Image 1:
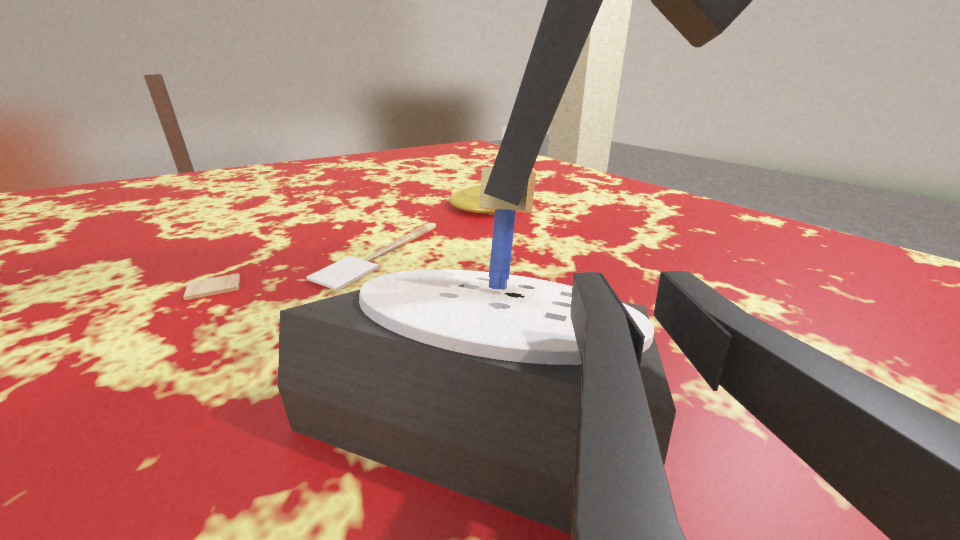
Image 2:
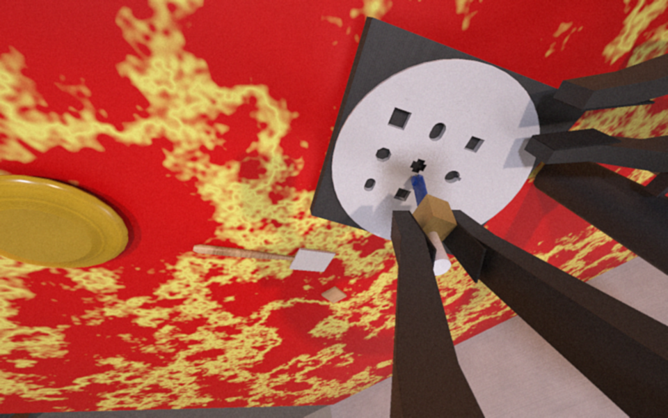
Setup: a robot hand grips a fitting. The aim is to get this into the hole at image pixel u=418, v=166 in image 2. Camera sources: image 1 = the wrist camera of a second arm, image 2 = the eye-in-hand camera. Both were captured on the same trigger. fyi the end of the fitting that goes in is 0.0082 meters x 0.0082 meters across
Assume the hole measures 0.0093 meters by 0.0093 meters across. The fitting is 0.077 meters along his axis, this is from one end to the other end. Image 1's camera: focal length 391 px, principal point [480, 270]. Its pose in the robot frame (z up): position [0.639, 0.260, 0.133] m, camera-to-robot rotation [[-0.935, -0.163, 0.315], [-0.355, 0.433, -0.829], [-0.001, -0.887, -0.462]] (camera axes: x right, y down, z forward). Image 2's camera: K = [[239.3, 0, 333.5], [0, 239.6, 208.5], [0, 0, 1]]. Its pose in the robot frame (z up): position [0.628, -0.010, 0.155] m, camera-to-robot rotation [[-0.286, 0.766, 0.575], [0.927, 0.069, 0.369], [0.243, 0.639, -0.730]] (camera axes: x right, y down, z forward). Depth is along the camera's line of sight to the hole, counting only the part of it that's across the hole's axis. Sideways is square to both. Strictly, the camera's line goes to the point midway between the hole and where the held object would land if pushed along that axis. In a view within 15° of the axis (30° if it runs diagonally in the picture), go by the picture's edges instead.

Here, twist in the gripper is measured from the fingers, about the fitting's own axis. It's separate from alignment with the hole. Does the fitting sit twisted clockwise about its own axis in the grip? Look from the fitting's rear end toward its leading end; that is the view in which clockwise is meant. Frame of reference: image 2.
Yes
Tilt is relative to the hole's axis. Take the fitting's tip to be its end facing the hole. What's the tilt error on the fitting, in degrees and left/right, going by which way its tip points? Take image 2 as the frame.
5° right
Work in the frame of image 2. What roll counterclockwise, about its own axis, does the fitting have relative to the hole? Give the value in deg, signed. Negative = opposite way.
-2
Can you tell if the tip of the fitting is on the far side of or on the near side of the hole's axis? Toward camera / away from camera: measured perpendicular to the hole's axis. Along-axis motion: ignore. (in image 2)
Far side
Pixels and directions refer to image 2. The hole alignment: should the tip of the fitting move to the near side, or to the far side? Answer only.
Near side
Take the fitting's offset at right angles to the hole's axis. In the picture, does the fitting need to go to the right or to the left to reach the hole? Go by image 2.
It needs to go to the right.
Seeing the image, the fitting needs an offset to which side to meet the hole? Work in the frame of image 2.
The right
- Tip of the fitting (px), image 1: [497, 288]
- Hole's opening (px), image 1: [514, 295]
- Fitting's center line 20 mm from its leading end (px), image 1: [501, 247]
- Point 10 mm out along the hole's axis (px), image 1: [517, 275]
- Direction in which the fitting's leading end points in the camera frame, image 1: [-0.10, 0.99, 0.09]
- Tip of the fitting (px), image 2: [417, 179]
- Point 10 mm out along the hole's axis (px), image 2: [421, 173]
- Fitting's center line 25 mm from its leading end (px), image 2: [422, 199]
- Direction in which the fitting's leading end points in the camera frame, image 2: [0.15, -0.60, 0.79]
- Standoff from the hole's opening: 2.4 mm
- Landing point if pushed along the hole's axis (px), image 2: [416, 177]
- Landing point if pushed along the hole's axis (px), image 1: [496, 293]
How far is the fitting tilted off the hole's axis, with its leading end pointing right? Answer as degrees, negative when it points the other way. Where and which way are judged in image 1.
+2
